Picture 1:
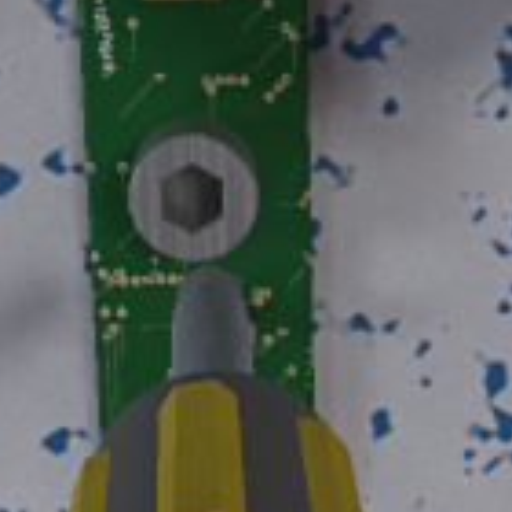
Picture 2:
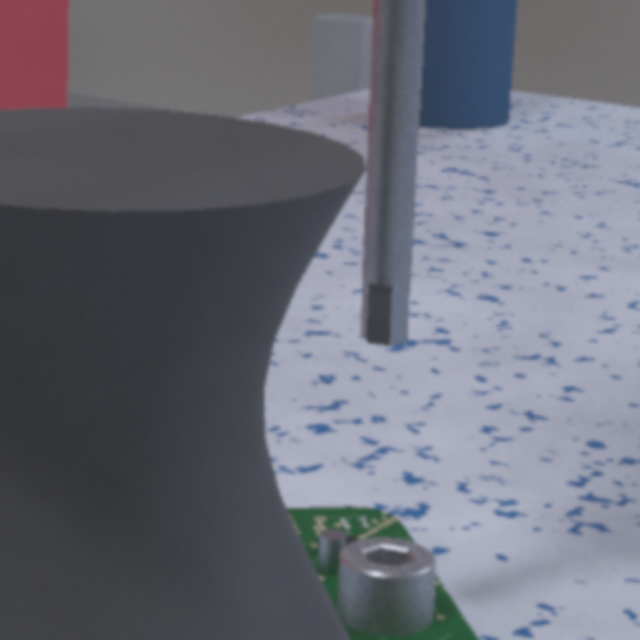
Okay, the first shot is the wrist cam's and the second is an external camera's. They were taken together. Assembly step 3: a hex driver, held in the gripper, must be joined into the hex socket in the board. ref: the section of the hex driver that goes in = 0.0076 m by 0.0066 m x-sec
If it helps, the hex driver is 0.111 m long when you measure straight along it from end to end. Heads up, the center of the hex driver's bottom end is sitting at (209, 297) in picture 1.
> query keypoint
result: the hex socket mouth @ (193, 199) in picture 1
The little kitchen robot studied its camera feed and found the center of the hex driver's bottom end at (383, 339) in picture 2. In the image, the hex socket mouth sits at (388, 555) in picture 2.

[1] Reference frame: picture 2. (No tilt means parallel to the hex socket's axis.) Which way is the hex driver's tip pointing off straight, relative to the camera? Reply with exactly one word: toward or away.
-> away
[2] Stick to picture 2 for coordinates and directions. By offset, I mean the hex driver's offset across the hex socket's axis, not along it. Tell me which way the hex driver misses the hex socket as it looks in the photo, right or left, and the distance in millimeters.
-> Left, 2.6 millimeters
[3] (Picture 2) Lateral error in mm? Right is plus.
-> -2.6 mm
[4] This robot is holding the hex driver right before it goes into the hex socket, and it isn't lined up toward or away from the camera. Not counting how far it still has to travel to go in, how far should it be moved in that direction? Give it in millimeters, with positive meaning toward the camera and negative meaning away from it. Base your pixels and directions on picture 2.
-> +1.5 mm
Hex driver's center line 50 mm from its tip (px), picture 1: (215, 433)
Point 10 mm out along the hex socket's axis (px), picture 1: (192, 219)
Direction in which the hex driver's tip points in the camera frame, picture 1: [-0.03, -0.34, 0.94]
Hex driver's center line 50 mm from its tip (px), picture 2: (398, 19)
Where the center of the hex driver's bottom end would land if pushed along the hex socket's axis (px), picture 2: (372, 550)
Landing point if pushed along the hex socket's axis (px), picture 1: (211, 216)
